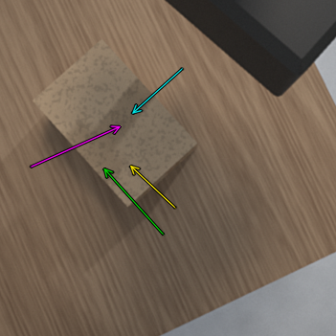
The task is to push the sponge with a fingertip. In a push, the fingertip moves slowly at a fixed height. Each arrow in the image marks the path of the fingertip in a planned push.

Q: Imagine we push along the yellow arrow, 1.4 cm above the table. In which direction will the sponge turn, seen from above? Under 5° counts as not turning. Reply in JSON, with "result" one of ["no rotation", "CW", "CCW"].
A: {"result": "CW"}
